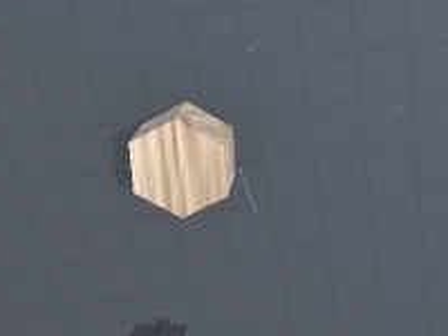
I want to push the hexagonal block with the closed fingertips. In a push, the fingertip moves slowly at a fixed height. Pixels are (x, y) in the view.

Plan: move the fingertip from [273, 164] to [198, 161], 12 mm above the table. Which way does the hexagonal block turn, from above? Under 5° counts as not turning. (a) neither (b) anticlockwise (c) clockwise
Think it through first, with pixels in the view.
In the view, it goes mostly left.
The center of mass is at [184, 159].
The push's line passes through the center of mass.
Pushing left, through the center of mass, slides it with almost no turn.
Answer: a
